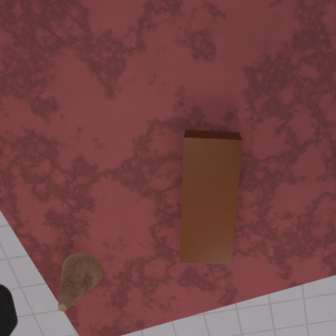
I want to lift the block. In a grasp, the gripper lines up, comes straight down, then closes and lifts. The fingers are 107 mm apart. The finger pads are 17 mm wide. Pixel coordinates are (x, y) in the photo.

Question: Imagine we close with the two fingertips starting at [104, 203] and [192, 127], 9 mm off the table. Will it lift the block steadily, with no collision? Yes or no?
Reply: No
